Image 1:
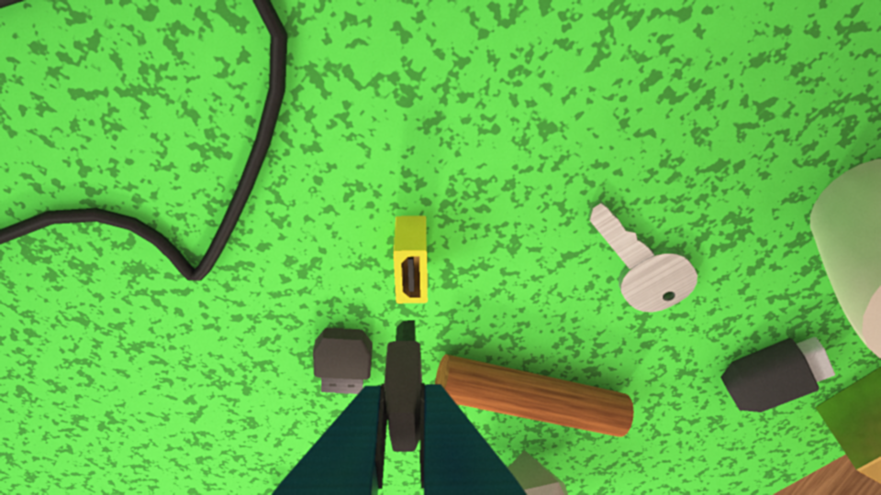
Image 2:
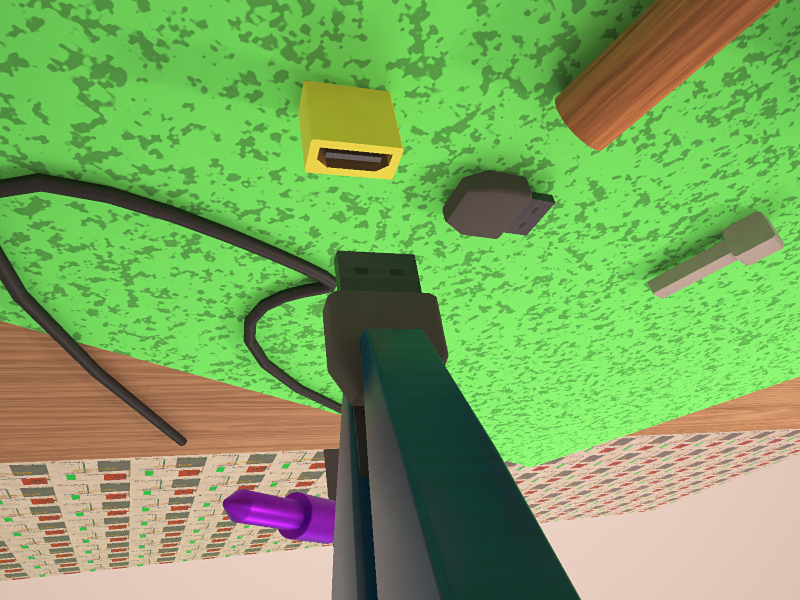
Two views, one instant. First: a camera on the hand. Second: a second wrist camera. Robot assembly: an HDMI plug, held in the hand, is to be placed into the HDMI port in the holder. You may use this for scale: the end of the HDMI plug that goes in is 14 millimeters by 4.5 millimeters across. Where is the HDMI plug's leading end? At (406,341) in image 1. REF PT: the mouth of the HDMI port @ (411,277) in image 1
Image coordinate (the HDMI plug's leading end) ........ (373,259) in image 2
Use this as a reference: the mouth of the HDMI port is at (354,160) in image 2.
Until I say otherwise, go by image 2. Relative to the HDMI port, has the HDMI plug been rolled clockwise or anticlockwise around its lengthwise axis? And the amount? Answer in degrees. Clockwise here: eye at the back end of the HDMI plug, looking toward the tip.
0.6° anticlockwise
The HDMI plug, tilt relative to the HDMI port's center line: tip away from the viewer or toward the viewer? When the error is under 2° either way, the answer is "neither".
neither
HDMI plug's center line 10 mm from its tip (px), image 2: (380,307)
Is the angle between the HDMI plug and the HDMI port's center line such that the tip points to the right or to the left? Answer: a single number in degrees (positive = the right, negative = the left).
1.3
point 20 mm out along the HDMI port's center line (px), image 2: (368,241)
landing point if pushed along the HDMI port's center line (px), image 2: (356,163)
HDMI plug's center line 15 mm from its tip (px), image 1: (404,389)
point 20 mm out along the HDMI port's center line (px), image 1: (410,329)
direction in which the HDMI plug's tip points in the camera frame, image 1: [-0.02, -0.58, 0.82]
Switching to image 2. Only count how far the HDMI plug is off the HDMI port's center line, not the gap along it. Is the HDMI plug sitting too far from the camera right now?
Yes
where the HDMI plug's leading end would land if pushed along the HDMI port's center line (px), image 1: (408,279)
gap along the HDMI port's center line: 23.2 mm
